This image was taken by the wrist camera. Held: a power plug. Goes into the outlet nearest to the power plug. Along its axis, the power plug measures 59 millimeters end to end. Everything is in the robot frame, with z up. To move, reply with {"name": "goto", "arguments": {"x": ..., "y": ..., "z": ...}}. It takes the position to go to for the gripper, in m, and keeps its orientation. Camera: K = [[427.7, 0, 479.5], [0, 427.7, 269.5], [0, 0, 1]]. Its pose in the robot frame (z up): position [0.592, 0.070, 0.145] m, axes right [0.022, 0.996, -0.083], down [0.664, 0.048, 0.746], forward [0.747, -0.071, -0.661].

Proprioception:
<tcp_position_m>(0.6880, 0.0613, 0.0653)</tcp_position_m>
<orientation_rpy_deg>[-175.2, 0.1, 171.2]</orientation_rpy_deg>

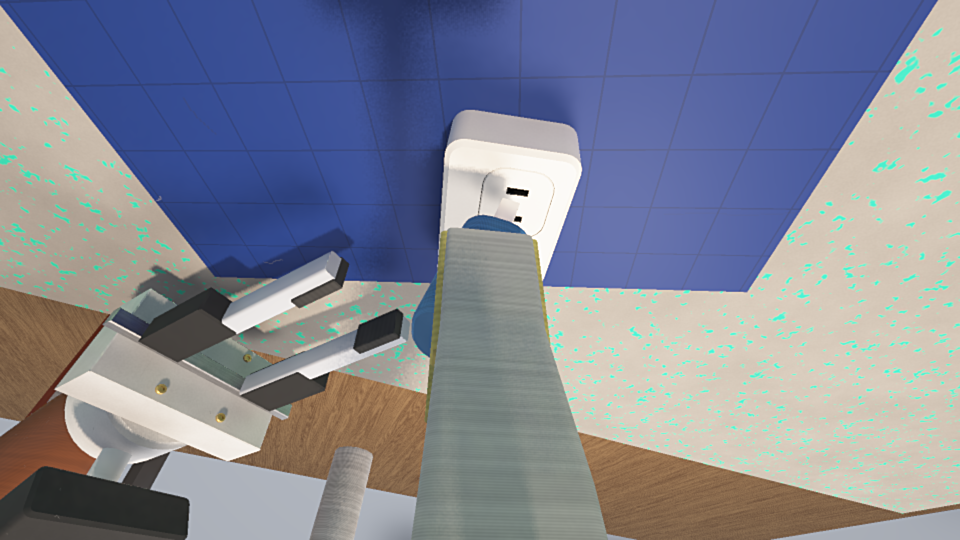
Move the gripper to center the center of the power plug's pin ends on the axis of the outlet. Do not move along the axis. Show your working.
Now at (0.6880, 0.0613, 0.0653)
Move by (0.0022, 0.0022, 0.0000)
x: 0.6880 + 0.0022 = 0.6902
y: 0.0613 + 0.0022 = 0.0635
z: 0.0653 + 0.0000 = 0.0653
Answer: {"name": "goto", "arguments": {"x": 0.6902, "y": 0.0635, "z": 0.0653}}

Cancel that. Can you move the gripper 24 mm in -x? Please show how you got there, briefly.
Now at (0.6880, 0.0613, 0.0653)
Move by (-0.0240, 0.0000, 0.0000)
x: 0.6880 - 0.0240 = 0.6640
y: 0.0613 + 0.0000 = 0.0613
z: 0.0653 + 0.0000 = 0.0653
Answer: {"name": "goto", "arguments": {"x": 0.6640, "y": 0.0613, "z": 0.0653}}
